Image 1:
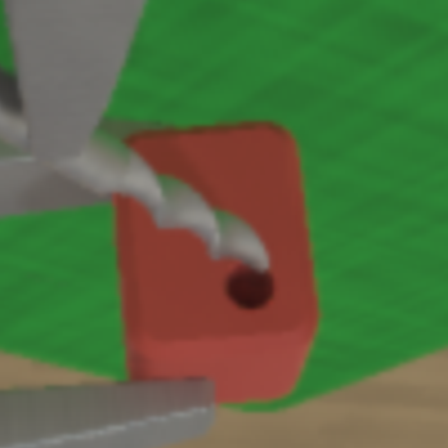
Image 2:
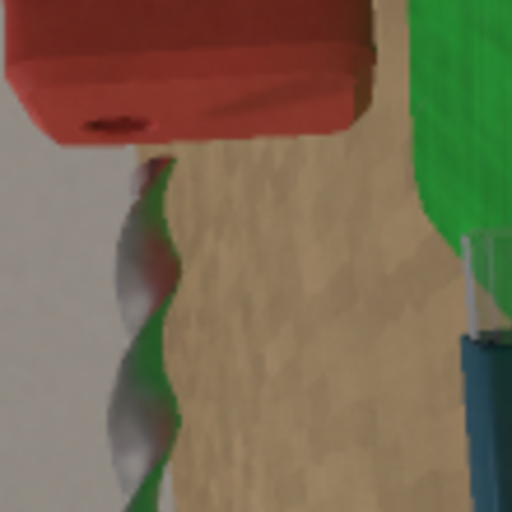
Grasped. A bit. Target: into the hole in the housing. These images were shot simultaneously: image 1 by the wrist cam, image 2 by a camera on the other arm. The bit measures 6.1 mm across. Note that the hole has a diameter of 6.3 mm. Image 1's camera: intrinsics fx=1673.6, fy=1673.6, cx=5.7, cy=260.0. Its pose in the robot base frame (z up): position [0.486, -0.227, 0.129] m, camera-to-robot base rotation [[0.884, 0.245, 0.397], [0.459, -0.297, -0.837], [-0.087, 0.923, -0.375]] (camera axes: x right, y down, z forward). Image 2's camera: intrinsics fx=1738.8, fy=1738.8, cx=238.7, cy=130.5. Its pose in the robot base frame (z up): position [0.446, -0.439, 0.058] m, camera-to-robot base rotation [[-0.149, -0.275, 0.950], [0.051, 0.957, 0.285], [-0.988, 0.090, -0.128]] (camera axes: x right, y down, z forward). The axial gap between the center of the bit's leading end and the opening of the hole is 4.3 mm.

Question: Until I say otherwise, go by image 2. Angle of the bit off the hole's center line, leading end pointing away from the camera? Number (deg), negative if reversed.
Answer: 27
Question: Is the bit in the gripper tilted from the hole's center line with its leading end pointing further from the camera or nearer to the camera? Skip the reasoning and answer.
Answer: Further
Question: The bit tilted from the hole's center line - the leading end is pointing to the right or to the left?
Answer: Right
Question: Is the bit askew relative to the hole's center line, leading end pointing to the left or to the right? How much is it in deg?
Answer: 3 degrees right
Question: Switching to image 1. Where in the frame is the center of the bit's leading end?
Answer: (251, 254)
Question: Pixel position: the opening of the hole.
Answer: (250, 284)
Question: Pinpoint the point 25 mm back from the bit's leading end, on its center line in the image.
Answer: (166, 202)
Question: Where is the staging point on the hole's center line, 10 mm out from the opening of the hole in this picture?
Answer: (255, 260)
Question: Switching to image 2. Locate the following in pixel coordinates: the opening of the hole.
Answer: (120, 127)
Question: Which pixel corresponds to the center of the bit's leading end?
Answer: (151, 171)
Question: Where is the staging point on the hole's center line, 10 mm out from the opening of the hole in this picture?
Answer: (123, 233)
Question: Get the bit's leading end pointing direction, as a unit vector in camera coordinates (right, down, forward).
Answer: [-0.01, -0.75, 0.66]
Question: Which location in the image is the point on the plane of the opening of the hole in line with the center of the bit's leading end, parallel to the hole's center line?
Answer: (149, 126)
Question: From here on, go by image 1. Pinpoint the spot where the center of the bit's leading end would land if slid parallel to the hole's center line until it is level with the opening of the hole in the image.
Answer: (248, 264)
